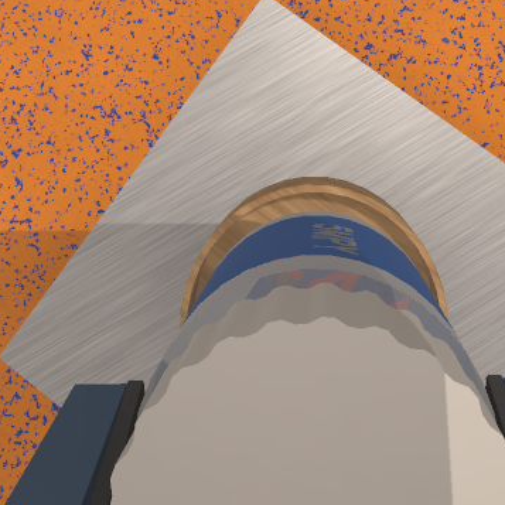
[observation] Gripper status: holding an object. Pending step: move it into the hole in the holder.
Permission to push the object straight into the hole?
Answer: Not yet. Move the object 4.3 mm further from the camera. Then guide it straight in.
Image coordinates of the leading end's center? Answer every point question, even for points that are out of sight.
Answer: (316, 332)
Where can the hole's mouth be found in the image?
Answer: (314, 324)
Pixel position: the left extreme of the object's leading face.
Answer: (209, 333)
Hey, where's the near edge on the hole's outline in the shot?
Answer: (312, 192)
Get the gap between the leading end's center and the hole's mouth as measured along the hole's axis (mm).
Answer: 18.1
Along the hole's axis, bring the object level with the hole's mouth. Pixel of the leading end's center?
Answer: (315, 301)
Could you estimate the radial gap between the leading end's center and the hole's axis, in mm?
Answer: 4.4
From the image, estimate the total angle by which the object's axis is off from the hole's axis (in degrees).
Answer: 0
